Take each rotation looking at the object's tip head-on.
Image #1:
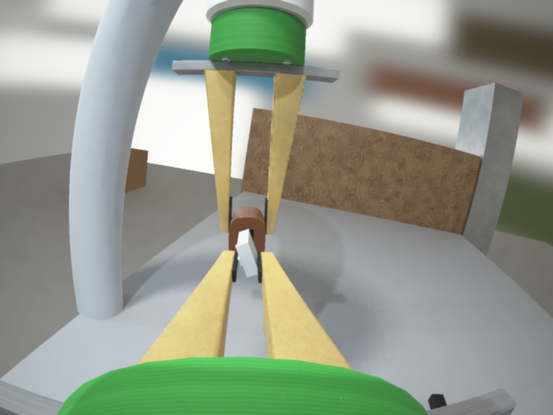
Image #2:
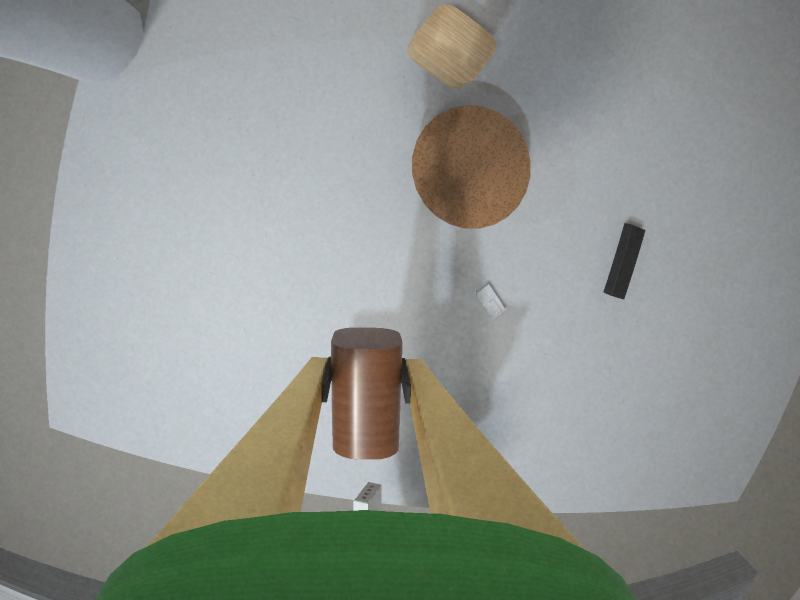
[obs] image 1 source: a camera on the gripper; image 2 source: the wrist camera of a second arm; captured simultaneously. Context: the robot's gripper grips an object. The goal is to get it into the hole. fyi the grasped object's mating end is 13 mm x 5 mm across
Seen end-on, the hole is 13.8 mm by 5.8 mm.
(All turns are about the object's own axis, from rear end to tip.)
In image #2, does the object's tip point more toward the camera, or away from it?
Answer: toward
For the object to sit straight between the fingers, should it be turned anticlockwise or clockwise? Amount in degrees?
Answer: anticlockwise, 21.2 deg
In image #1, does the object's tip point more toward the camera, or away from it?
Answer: away
